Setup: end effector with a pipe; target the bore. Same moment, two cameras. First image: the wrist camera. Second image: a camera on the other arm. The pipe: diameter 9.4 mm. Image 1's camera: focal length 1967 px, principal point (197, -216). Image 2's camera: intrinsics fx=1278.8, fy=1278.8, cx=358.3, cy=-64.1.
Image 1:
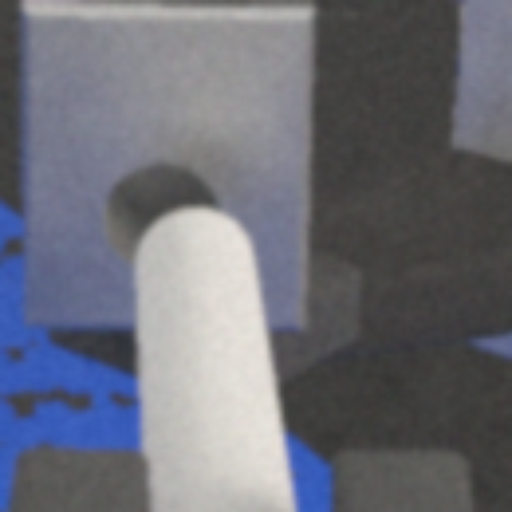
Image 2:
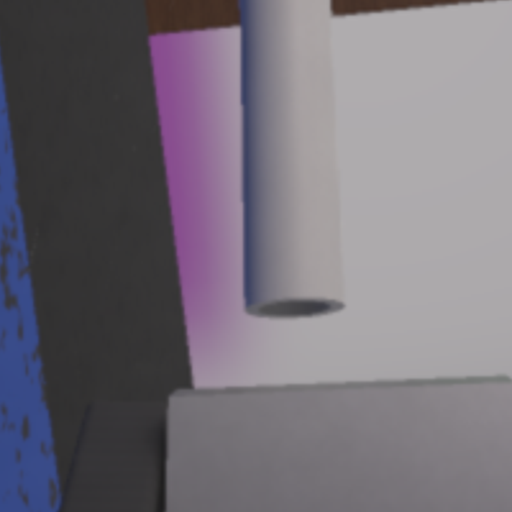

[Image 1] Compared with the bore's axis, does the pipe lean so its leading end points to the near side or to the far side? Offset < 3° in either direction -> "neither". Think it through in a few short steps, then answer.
If it were straight, the pipe would be seen about 26° from end-on
It's seen about 26° from end-on
Its rear end leans 26 - 26 = 0°
Final answer: neither
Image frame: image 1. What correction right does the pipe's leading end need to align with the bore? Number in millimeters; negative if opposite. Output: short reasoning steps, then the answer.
Leading end at (194, 263), bore at (161, 218)
Gap along the axis ≈ 8.4 mm
Pushed straight in, it lands at (194, 218)
Its miss has a component of 32.9 px right
Scale that way ≈ 11.91 px/mm
Offset = 32.9 / 11.91 = 2.8 mm
Final answer: -2.8
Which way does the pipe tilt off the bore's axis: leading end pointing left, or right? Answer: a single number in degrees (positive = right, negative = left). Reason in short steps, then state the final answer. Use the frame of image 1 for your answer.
Leading end at (194, 263)
30 mm back along its center line: (215, 473)
If it were straight, that would be at (195, 470)
The difference has a component of 20.4 px right
At about 15.4 px/mm, that's 20.4 / 15.4 = 1.3 mm
Its rear end leans asin(1.3 / 30) = 2° that way, so its leading end points left
Final answer: -2
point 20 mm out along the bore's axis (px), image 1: (157, 333)
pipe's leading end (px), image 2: (294, 308)
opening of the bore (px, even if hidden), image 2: (296, 408)
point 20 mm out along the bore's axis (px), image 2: (292, 196)
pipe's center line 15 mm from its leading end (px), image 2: (289, 152)
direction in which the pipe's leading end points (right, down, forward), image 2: [0.05, 0.89, -0.46]
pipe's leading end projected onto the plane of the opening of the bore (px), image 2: (296, 403)
